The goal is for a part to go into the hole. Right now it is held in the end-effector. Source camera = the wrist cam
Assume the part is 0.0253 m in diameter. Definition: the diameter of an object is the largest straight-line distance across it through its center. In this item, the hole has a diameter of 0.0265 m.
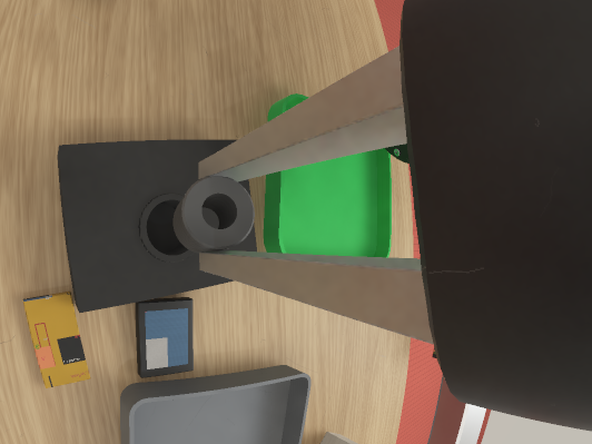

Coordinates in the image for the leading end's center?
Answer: (204, 222)
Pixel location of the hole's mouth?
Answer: (173, 227)
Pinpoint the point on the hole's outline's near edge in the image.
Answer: (146, 229)
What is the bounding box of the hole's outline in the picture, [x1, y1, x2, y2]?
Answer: [146, 199, 198, 255]
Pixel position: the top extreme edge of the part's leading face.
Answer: (200, 191)
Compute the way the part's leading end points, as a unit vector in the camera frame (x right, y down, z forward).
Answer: [-0.24, 0.14, 0.96]
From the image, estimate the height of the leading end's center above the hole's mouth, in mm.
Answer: 28.8 mm
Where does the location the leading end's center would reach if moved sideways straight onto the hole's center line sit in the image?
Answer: (199, 225)
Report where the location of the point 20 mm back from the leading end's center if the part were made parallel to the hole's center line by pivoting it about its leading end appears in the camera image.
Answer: (229, 220)
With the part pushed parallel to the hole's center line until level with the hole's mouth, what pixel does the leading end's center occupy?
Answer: (177, 225)
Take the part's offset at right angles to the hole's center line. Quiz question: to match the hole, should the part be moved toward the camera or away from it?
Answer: Toward it
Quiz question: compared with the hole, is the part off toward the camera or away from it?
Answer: Away from it
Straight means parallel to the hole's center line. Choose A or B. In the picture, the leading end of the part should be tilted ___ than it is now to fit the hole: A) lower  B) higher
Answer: B
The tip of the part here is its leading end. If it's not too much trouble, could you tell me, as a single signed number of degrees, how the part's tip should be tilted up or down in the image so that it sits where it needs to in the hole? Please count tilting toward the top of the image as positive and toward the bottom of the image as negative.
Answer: +8°
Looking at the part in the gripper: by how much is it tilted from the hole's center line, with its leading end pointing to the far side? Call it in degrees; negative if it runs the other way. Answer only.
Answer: 14
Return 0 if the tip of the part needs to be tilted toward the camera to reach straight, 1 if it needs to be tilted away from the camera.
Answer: 0
